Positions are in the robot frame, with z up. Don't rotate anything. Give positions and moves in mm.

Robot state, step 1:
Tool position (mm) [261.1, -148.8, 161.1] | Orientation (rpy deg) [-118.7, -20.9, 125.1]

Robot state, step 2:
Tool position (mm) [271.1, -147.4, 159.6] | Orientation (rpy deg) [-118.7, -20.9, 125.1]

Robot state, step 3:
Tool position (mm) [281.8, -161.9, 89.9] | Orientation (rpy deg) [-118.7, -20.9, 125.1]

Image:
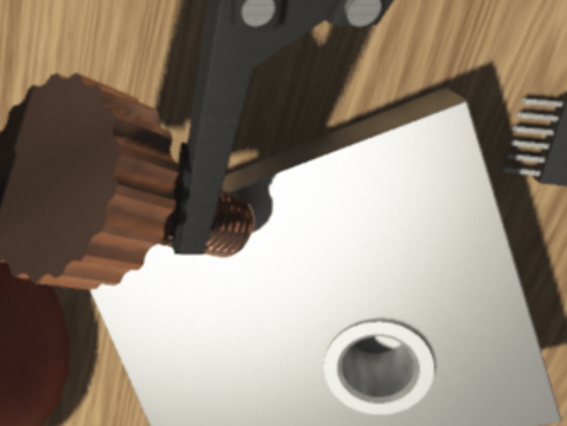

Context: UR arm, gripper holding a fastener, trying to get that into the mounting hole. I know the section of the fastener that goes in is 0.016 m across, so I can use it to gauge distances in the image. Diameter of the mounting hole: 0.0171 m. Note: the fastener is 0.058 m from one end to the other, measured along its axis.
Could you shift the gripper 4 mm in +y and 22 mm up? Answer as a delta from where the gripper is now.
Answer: [0.0, 4.0, 22.0]
